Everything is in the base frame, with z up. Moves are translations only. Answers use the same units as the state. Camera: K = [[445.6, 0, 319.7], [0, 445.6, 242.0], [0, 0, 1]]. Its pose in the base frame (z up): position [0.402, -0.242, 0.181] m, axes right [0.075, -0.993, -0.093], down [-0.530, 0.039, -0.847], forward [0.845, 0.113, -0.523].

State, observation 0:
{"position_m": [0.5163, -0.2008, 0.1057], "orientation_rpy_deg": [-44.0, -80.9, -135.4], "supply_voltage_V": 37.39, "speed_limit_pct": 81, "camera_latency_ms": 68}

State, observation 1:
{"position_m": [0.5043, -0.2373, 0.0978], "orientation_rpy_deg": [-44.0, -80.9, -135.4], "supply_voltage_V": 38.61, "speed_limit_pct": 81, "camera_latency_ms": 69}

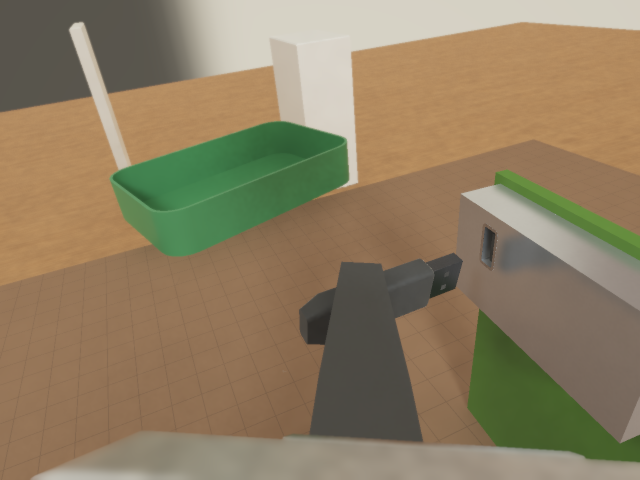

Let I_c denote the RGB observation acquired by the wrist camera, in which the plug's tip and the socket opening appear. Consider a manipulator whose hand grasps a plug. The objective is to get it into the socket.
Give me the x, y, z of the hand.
[0.5043, -0.2373, 0.0978]
